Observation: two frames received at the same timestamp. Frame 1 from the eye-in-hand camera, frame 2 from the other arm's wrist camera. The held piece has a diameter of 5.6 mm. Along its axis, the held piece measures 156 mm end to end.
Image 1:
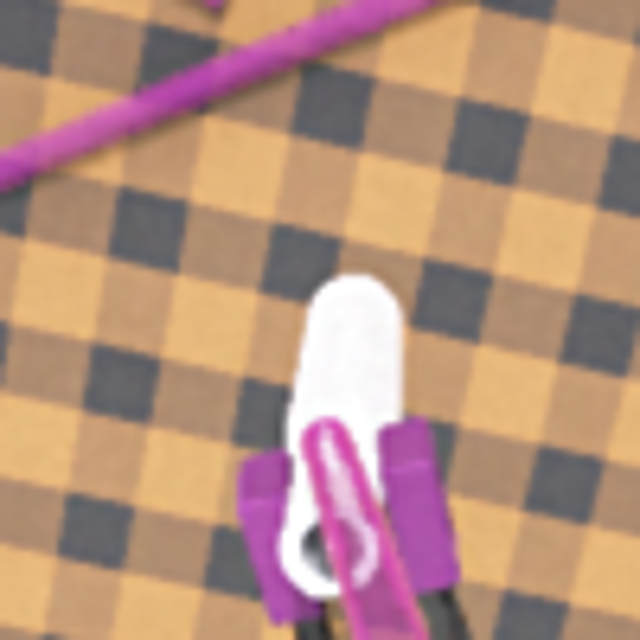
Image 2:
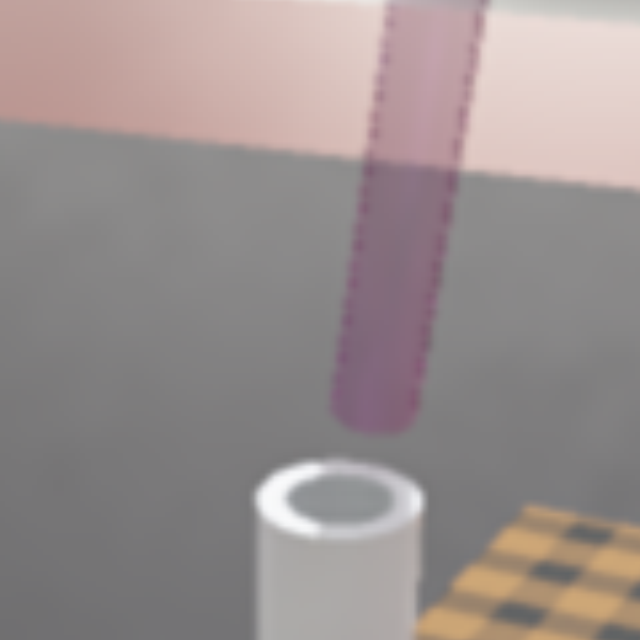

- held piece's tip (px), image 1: (326, 443)
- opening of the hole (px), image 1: (330, 549)
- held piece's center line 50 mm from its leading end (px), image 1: (377, 597)
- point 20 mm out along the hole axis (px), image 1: (324, 610)
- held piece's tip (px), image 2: (372, 414)
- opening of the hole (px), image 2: (339, 498)
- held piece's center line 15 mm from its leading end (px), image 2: (408, 184)
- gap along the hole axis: 0.5 mm
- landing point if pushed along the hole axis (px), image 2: (372, 421)
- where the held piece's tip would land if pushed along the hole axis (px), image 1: (327, 442)
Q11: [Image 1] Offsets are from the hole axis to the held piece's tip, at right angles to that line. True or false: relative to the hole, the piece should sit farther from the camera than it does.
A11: True
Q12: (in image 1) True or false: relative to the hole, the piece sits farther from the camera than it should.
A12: False
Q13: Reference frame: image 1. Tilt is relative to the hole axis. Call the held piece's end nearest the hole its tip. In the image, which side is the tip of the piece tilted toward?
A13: Left
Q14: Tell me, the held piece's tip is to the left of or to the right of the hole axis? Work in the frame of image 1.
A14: left
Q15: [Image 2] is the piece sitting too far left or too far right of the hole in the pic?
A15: too far right
